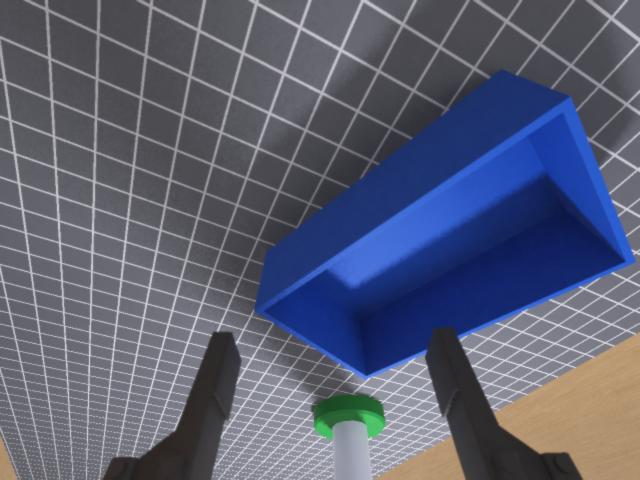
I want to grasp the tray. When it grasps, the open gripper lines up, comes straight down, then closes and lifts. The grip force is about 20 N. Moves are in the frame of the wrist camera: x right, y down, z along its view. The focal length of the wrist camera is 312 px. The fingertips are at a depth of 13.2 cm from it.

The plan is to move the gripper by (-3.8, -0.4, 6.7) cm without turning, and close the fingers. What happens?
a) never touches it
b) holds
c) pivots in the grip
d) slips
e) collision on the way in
b
